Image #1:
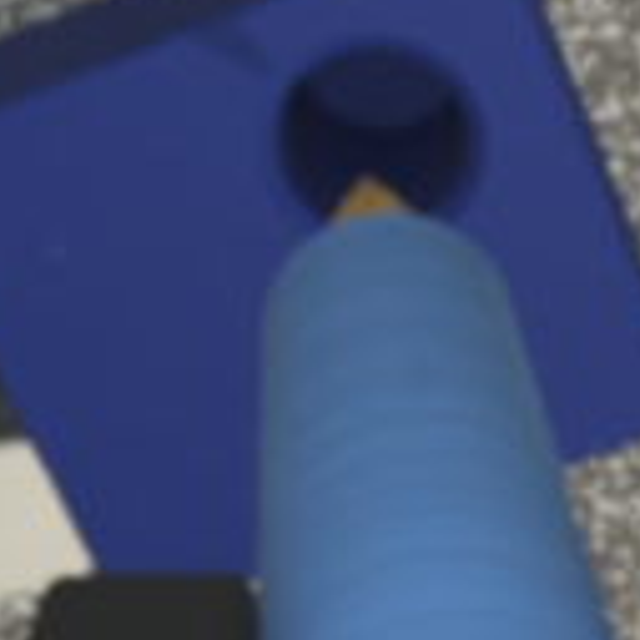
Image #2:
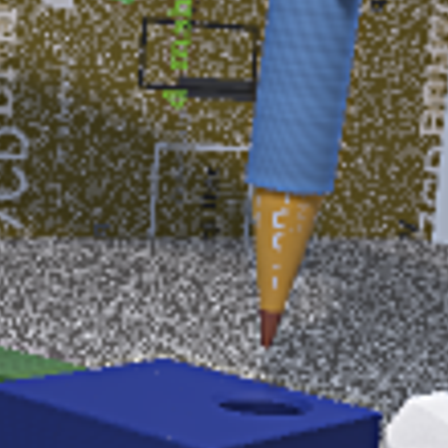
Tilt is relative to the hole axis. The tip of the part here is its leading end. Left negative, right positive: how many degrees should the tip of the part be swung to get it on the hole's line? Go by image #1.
4°
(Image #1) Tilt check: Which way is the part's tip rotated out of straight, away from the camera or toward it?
The tip is rotated 2° away from the camera.
